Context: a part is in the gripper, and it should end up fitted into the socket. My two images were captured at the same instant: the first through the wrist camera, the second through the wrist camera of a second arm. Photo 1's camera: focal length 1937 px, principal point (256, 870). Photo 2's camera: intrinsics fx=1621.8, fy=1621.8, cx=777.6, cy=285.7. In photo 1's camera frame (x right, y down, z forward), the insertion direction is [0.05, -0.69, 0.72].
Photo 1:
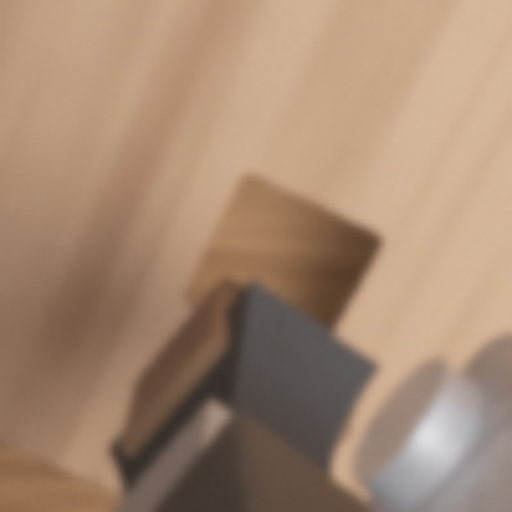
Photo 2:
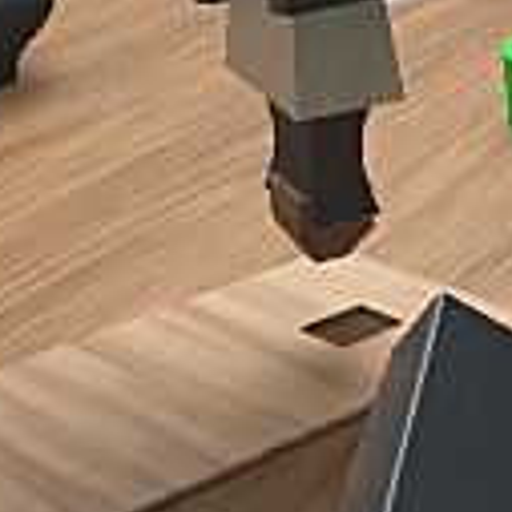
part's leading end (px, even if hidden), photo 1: (254, 329)
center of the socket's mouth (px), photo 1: (281, 270)
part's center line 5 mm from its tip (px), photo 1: (246, 377)
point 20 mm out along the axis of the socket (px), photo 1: (268, 422)
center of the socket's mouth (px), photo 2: (351, 325)
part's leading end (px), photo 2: (325, 253)
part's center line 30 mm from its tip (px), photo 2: (311, 48)
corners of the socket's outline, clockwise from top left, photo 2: (297, 329), (359, 304), (406, 322), (343, 348)
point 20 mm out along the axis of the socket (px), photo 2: (332, 193)
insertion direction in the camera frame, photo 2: [0.03, 0.92, 0.40]
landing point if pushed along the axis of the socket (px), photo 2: (336, 328)
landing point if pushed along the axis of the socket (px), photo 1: (263, 246)
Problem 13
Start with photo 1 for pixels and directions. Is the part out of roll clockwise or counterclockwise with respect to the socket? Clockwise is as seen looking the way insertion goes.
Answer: clockwise
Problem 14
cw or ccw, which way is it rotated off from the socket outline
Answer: cw
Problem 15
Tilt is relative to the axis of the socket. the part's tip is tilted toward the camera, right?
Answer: yes
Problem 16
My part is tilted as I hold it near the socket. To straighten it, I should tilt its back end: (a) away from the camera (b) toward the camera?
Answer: b
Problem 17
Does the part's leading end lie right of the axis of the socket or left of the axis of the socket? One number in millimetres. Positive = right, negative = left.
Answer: -1.5
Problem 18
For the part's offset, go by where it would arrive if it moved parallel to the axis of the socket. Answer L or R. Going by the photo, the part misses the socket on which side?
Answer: L
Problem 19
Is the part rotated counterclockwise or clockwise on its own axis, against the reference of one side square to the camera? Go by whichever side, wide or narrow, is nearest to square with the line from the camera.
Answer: clockwise
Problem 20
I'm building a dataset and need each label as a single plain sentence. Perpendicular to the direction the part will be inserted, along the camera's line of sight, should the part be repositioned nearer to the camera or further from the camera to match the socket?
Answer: It should be repositioned further from the camera.
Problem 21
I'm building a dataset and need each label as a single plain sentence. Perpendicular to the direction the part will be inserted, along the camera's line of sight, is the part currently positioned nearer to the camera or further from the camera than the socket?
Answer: It is positioned nearer to the camera.
